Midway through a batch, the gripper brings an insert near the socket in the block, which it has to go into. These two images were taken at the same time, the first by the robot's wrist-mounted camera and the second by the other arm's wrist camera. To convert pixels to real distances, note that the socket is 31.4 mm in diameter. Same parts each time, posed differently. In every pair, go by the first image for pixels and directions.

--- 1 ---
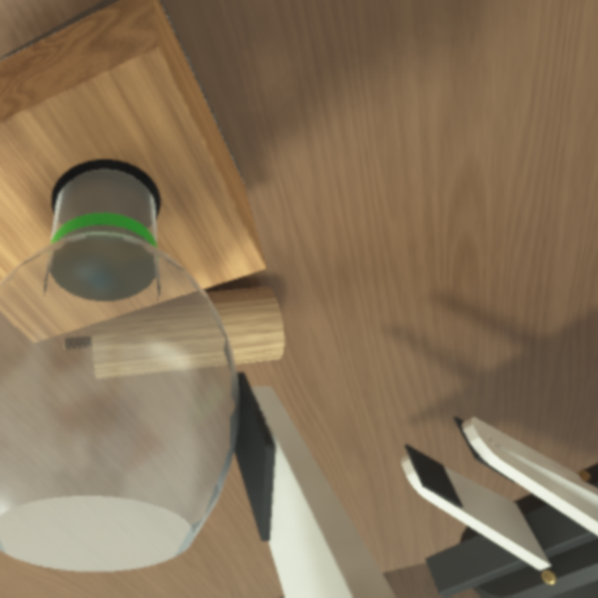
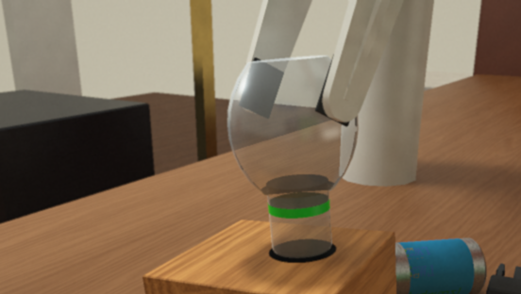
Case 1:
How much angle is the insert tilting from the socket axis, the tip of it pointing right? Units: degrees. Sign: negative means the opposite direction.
0.0

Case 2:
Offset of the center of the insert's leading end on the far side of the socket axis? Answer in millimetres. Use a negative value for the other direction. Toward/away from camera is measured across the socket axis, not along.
0

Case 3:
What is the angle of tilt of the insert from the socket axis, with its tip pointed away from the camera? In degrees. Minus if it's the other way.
0.0

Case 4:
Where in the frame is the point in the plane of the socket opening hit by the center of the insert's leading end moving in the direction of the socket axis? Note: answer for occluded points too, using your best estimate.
(106, 203)

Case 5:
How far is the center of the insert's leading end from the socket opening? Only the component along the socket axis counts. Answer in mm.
1 mm

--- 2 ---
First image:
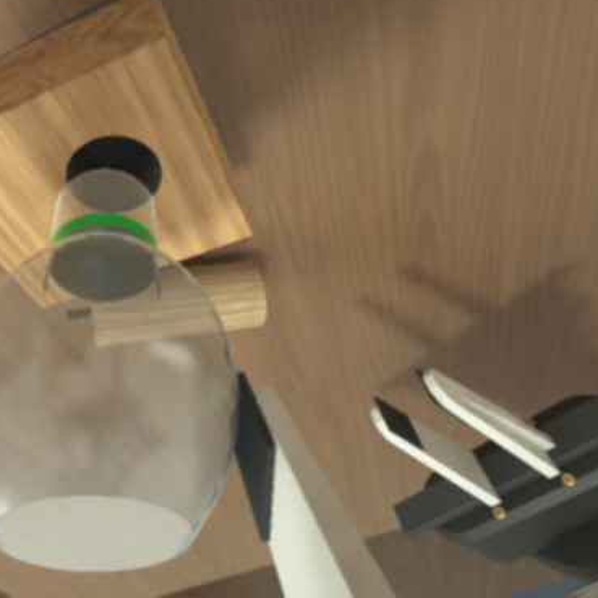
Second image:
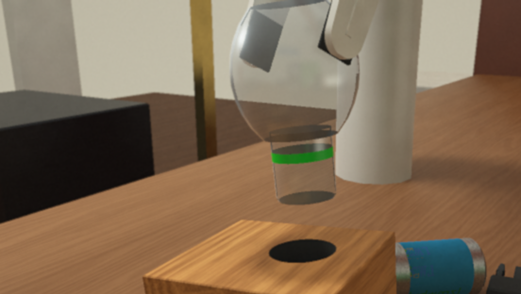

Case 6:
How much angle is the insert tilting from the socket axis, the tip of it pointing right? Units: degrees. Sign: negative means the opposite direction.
2.2

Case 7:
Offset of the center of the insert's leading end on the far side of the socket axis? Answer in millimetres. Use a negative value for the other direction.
-7

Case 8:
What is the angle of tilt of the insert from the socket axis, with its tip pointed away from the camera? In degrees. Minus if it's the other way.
0.0

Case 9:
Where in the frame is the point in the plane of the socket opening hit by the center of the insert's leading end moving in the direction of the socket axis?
(105, 159)

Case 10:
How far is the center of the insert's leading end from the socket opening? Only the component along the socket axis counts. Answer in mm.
23 mm

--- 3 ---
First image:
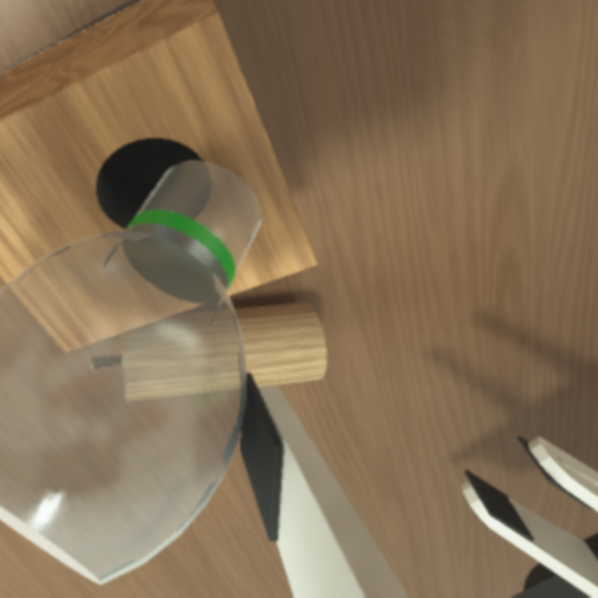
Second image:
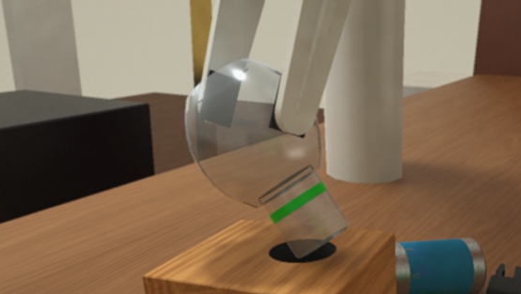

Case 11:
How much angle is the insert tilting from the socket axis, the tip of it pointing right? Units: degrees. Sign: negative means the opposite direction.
31.4

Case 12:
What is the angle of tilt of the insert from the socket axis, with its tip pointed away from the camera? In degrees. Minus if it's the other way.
-10.1

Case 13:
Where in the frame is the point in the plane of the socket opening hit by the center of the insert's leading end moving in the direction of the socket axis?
(207, 185)

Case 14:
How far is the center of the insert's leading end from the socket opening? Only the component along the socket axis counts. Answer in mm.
7 mm

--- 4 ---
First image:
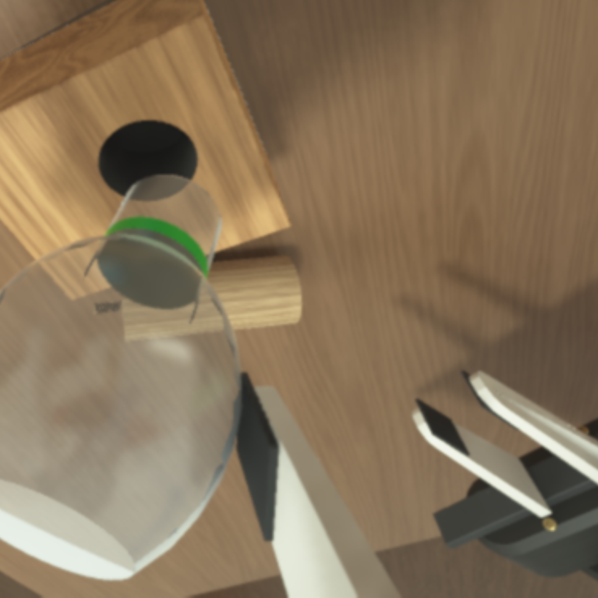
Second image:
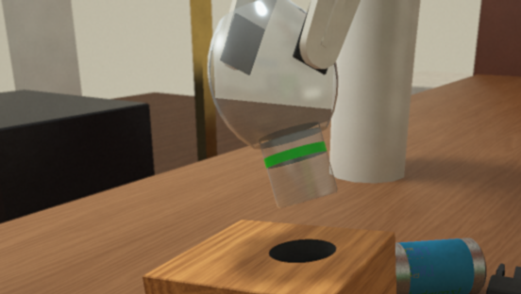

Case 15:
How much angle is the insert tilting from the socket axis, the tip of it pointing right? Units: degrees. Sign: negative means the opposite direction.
19.1

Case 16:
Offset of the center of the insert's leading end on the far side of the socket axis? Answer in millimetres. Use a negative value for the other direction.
0

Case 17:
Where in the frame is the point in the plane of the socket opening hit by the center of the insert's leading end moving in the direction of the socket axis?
(167, 161)

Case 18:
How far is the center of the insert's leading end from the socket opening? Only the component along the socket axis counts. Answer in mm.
25 mm

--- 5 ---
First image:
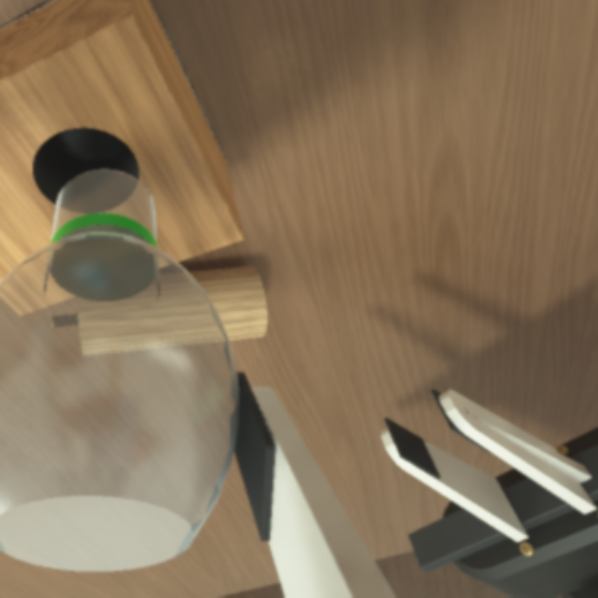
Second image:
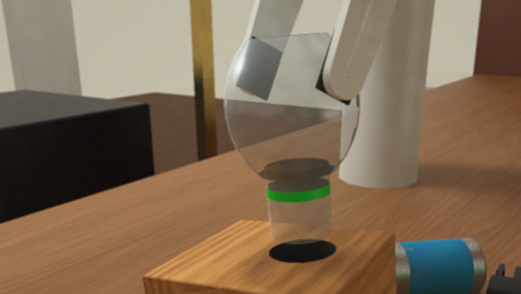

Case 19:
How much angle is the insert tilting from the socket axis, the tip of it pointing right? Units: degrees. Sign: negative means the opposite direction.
0.0

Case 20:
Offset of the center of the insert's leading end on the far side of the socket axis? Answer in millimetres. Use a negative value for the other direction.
3

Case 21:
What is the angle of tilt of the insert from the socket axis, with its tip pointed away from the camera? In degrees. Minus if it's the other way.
0.0

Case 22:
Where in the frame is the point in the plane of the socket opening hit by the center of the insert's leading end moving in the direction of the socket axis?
(106, 184)

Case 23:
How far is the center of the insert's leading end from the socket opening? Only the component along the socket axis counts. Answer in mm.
10 mm

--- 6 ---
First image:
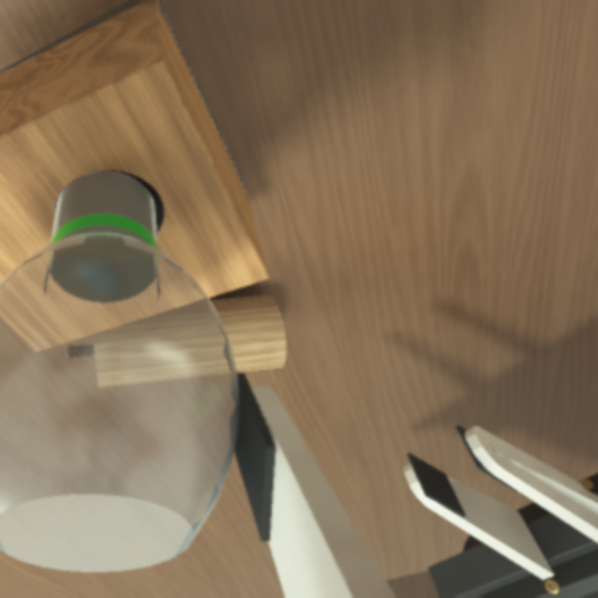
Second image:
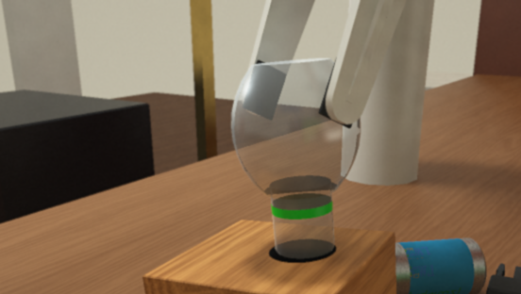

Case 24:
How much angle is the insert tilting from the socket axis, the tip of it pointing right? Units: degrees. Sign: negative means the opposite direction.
0.0

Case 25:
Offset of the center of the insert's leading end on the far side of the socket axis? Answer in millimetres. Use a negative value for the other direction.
-2

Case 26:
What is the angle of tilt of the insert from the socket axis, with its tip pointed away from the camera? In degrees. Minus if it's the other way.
0.0

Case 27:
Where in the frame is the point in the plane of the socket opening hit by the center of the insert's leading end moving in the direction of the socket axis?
(105, 208)

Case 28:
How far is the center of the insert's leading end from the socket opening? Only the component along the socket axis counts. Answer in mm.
0 mm
